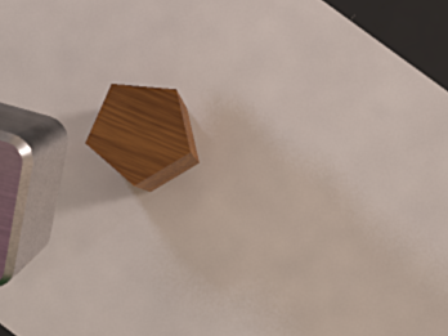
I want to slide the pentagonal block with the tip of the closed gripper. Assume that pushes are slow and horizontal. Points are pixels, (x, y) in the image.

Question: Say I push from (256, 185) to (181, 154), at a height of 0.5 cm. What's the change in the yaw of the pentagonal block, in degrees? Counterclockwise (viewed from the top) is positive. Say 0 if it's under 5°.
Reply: 0
